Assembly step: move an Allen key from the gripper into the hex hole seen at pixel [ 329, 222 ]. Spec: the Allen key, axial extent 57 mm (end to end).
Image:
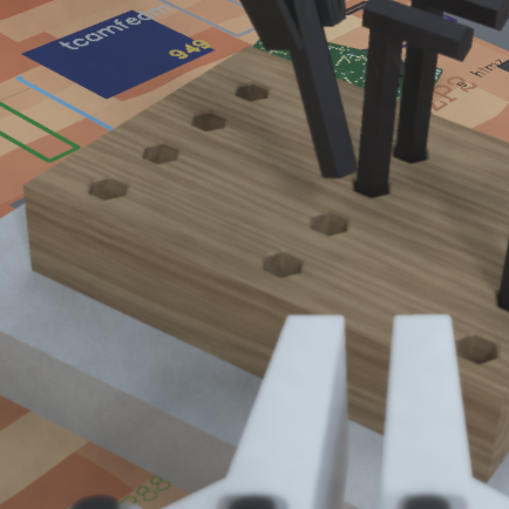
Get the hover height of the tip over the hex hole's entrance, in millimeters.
18.7
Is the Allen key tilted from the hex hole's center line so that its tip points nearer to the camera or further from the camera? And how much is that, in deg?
9 degrees nearer
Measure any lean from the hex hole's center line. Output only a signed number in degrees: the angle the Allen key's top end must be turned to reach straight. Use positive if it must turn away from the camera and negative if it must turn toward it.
-9
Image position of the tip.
[340, 171]
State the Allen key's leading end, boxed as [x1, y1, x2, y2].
[325, 165, 354, 178]
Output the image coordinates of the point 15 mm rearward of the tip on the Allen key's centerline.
[323, 105]
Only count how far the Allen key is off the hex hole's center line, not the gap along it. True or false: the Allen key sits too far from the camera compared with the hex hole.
False
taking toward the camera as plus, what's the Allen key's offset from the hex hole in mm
+8.0 mm
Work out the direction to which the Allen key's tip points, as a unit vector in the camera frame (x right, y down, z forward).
[0.19, 0.86, 0.47]
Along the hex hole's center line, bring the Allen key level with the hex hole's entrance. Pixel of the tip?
[334, 244]
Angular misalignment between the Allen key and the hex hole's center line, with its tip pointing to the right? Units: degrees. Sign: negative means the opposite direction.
17
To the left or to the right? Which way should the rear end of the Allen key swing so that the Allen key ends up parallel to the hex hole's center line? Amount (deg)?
17 degrees right
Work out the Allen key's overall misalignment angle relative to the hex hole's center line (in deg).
19
